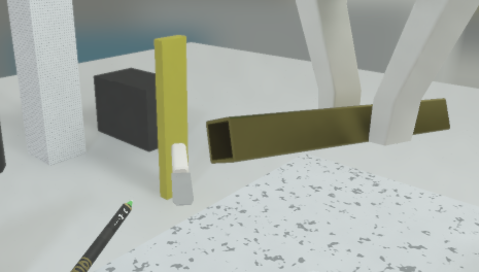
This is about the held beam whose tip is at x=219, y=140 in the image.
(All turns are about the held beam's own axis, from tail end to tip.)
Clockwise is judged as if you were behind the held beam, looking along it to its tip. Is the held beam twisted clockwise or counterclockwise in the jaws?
Clockwise
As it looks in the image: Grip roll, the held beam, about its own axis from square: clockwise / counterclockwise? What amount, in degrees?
17° counterclockwise
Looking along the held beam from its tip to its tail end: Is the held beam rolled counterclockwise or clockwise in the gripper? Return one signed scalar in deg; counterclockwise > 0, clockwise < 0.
17
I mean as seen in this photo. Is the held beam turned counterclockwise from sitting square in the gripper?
Yes
